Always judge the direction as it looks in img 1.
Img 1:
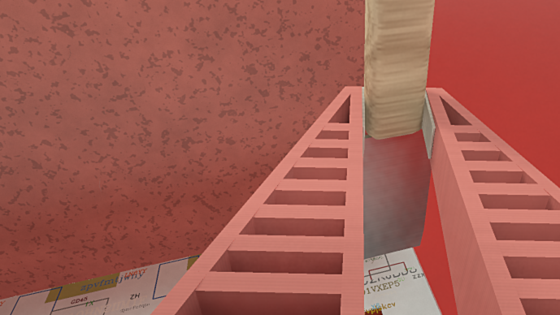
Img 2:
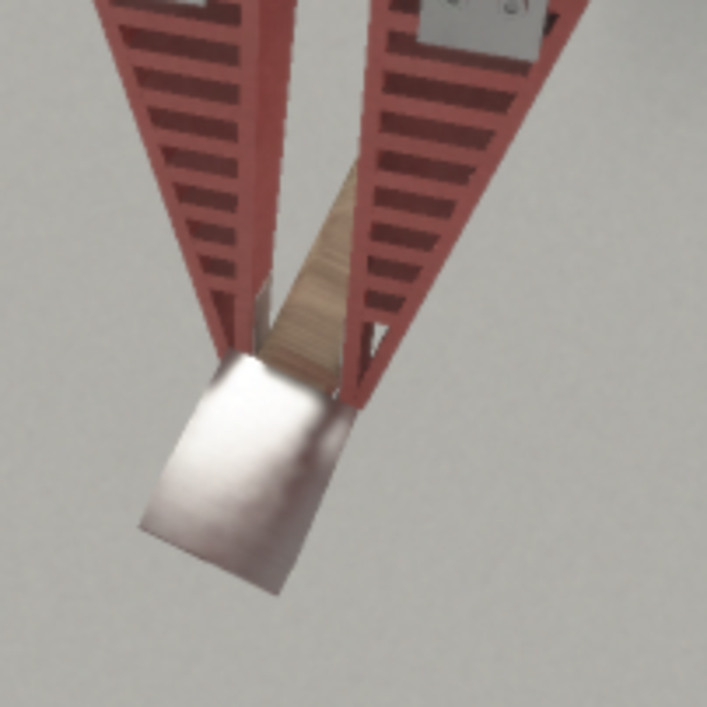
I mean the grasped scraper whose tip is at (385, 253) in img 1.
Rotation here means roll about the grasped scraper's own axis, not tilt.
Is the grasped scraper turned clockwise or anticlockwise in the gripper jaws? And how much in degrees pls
17 degrees anticlockwise
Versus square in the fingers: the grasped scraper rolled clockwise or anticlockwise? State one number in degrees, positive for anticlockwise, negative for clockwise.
+17
